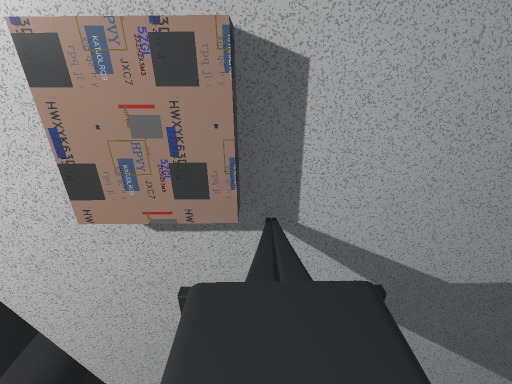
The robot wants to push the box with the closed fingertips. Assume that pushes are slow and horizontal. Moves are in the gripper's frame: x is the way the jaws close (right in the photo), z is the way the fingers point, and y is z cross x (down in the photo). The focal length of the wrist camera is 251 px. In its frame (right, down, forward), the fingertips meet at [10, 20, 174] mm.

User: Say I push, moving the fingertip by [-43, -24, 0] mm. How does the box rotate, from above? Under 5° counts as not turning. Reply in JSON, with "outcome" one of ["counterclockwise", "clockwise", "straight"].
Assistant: {"outcome": "clockwise"}
